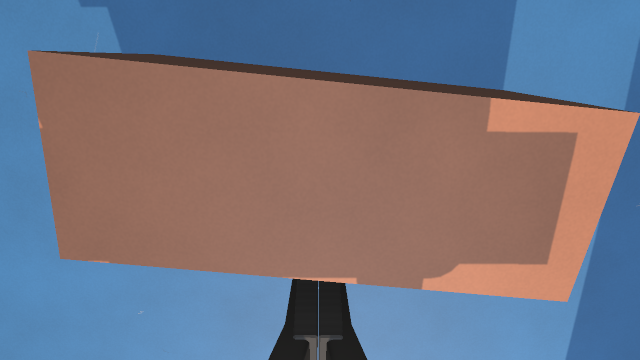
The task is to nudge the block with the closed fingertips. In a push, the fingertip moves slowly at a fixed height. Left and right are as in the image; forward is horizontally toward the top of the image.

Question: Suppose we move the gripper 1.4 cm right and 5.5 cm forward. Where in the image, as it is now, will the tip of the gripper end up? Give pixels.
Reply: (362, 124)

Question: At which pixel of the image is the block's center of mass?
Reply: (327, 157)

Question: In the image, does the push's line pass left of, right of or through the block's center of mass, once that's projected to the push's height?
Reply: Right of it

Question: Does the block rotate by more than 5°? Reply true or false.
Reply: true
